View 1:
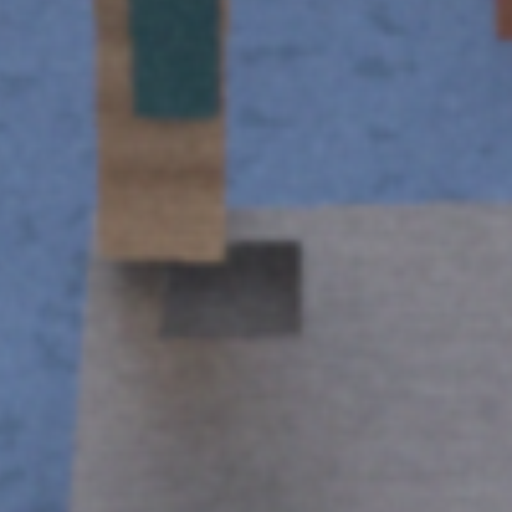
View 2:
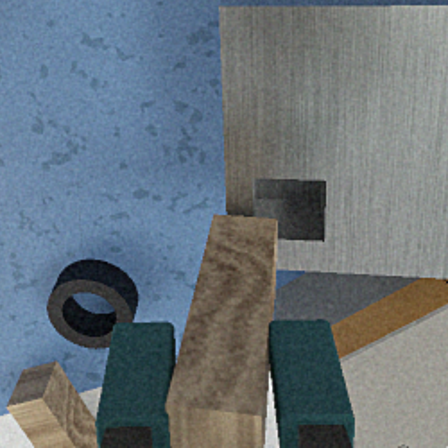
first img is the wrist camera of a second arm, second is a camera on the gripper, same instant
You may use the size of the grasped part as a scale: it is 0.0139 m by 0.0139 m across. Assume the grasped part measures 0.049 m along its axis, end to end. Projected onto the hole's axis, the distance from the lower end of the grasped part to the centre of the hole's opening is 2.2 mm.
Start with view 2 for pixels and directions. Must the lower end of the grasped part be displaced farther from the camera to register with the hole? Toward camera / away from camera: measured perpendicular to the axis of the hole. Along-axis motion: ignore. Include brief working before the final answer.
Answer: View 2: tip at [245, 243], hole at [288, 210]
View 1: tip at [164, 220], hole at [232, 289]
Let g be the gap along the axis, d the offset away from view 2's camera, and s the offset to the right in view 2
s ≈ -9.4 mm
In view 2 it looks 7.4 mm out along the axis: 0.6 g + 0.8 d + 0.04 s = 7.4
In view 1 it looks -7.0 mm across the axis (right is positive): -0.99 d - 0.11 s = -7.0
Solving: g = 2.1 mm, d = 8.1 mm
=> no
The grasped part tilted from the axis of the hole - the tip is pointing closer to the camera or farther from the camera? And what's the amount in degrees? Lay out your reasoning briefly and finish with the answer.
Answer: If it were straight, the grasped part would be seen about 40° from end-on
It's seen about 36° from end-on
Its tail end leans 40 - 36 = 4° closer to the camera, so its tip points farther from the camera
=> 4° farther
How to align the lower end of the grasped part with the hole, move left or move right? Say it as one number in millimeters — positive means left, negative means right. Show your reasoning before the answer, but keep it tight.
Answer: Tip at [245, 243], hole at [288, 210]
Gap along the axis ≈ 2.2 mm
Pushed straight in, it lands at [245, 237]
Its miss has a component of 42.5 px left
Scale that way ≈ 4.54 px/mm
Offset = 42.5 / 4.54 = 9.4 mm
=> -9.4
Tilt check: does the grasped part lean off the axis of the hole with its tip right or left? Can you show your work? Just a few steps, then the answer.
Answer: Tip at [245, 243]
30 mm back along its center line: [229, 347]
If it were straight, that would be at [236, 358]
The difference has a component of 7.3 px left
At about 5.69 px/mm, that's 7.3 / 5.69 = 1.3 mm
Its tail end leans asin(1.3 / 30) = 2° that way, so its tip points right
=> right
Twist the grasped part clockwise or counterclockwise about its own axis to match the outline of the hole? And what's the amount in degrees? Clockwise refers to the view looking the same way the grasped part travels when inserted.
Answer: 0°
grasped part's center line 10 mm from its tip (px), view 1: [163, 151]
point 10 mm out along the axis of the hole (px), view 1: [226, 223]
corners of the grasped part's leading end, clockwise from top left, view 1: [105, 179], [226, 184], [223, 261], [99, 257]
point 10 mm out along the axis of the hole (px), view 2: [289, 240]
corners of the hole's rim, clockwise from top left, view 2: [252, 178], [326, 180], [324, 241], [253, 238]
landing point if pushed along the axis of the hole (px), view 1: [165, 233]
